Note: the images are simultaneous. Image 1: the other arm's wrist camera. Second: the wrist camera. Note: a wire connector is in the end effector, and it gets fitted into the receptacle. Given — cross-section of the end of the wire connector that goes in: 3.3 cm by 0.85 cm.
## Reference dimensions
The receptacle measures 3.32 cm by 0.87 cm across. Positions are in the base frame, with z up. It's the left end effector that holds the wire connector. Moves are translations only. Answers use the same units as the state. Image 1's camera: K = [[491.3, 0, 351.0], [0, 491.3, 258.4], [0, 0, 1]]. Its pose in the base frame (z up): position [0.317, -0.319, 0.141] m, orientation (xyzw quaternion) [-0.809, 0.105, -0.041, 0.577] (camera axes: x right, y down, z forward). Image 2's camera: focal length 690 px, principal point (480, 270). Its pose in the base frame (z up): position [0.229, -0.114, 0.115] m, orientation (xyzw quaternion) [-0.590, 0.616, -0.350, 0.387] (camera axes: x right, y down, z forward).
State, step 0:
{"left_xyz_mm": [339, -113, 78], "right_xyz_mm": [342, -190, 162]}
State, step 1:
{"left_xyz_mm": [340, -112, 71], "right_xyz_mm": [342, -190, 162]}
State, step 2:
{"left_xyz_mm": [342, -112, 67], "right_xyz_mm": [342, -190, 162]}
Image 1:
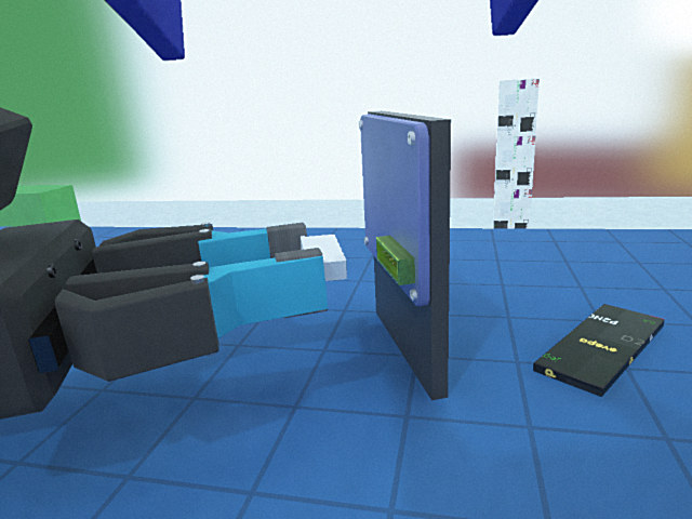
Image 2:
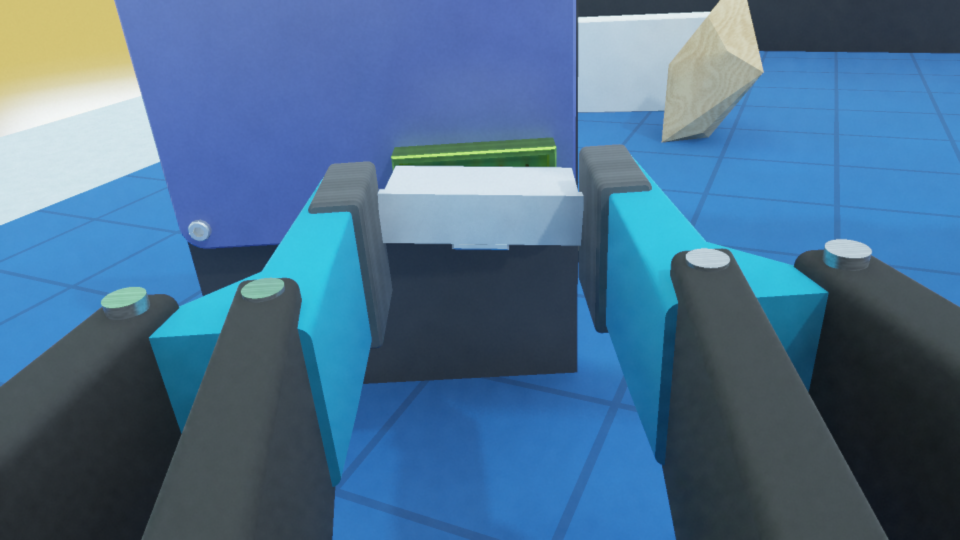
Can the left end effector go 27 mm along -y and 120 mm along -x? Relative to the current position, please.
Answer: [-120, -27, 0]
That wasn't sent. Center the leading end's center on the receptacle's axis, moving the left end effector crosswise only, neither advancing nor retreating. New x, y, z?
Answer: [342, -110, 61]
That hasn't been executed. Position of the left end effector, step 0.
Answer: [339, -113, 78]
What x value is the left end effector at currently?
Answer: 342 mm
